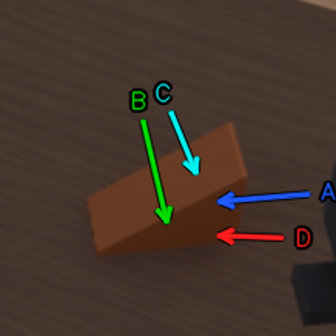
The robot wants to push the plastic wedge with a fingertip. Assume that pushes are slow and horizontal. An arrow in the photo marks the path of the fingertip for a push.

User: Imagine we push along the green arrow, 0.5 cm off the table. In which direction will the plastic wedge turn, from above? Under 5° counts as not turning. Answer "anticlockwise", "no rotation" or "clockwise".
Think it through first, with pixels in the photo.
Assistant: The push goes from [143, 121] to [166, 221].
In the photo, it goes mostly down.
The center of mass is at [183, 197]. Projected to the push's height, it's at [181, 212].
The push's line passes left of the center of mass.
Pushing down, left of the center of mass, turns it counterclockwise.
Answer: anticlockwise
